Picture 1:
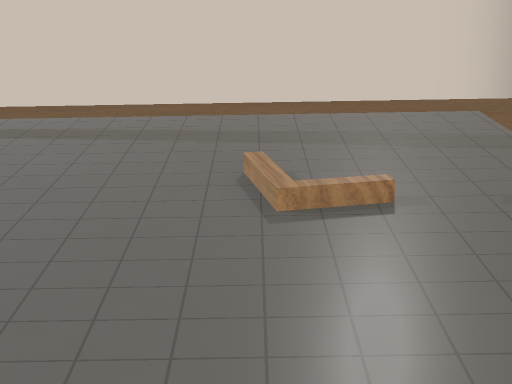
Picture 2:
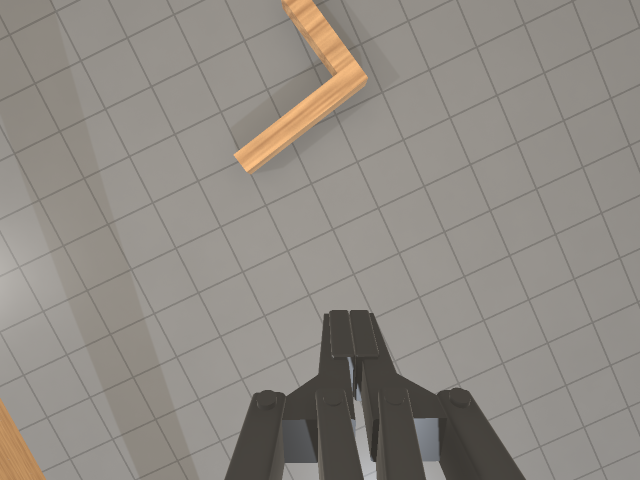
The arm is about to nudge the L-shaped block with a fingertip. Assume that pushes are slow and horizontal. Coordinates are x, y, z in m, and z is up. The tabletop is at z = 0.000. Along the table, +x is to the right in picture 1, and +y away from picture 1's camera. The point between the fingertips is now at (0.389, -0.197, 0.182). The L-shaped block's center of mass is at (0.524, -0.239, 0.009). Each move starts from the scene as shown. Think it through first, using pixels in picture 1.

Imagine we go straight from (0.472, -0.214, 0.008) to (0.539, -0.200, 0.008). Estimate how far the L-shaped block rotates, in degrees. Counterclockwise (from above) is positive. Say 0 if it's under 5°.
Center of mass: (296, 183)
Path: (229, 177) to (311, 171)
Looking along the push, its line passes 0.036 m left of the center of mass.
Pushing on the left turns it clockwise.
Answer: -40

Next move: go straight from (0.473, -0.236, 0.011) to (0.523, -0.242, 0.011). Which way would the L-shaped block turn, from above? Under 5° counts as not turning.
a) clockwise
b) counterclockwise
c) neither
Center of mass: (296, 183)
Path: (229, 180) to (294, 181)
Looking along the push, its line passes 0.003 m right of the center of mass.
That leaves almost no lever to turn it.
Answer: c

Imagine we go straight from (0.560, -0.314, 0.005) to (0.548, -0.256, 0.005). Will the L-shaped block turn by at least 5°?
Center of mass: (296, 183)
Path: (354, 215) to (328, 193)
Looking along the push, its line passes 0.019 m right of the center of mass.
Pushing on the right turns it counterclockwise.
Answer: Yes.
